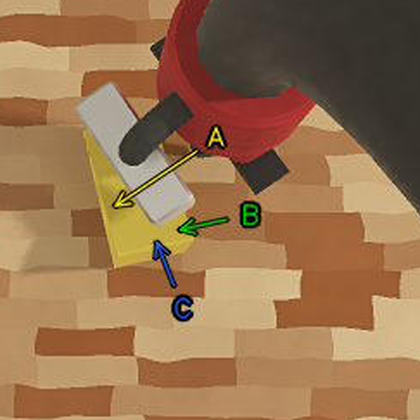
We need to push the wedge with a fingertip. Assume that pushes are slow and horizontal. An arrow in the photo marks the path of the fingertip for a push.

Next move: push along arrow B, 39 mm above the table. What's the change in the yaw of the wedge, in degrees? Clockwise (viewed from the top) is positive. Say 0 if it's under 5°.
8
